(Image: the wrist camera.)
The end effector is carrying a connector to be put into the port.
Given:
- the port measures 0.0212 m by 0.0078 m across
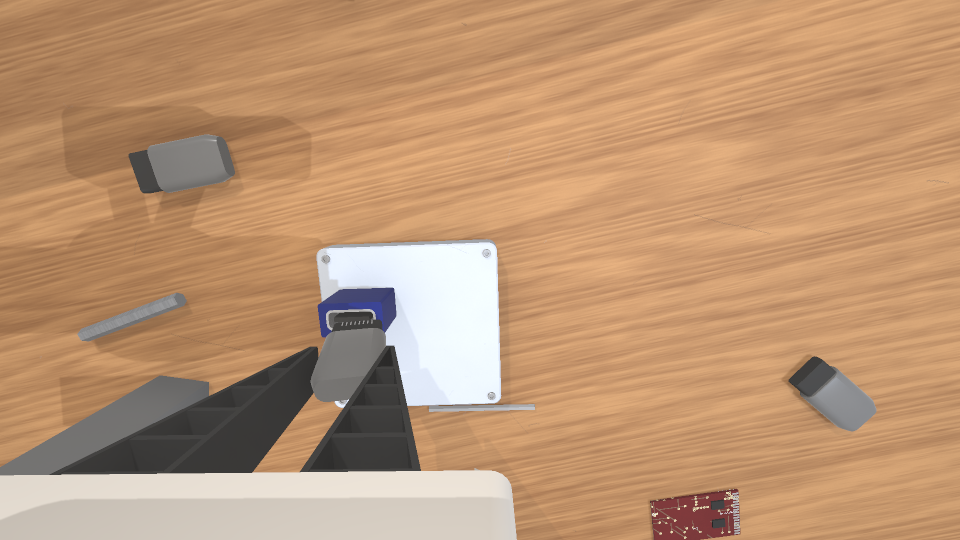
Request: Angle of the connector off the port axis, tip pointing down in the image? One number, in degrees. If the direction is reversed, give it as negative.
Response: -5.8
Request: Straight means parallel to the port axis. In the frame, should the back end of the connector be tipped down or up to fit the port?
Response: up
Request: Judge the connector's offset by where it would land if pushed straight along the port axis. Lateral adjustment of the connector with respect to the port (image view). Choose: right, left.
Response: Left
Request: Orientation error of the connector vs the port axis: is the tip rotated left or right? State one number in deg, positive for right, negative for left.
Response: -11.5
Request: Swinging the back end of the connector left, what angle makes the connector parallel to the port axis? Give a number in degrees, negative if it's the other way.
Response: 11.5
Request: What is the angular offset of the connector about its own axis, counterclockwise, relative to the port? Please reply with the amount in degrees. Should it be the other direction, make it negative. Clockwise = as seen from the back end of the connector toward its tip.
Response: -1.1
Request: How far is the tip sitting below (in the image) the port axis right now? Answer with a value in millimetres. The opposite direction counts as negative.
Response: 1
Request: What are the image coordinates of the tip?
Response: [358, 328]
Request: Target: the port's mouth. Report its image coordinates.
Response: [351, 319]
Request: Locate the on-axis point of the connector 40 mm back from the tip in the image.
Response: [348, 376]
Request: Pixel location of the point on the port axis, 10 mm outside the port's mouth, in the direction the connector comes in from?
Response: [343, 327]
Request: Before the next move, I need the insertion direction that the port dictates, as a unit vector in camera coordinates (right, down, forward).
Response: [0.01, -0.21, 0.98]
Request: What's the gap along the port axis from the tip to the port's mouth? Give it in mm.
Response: 9 mm
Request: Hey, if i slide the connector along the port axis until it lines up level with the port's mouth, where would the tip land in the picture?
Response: [364, 322]
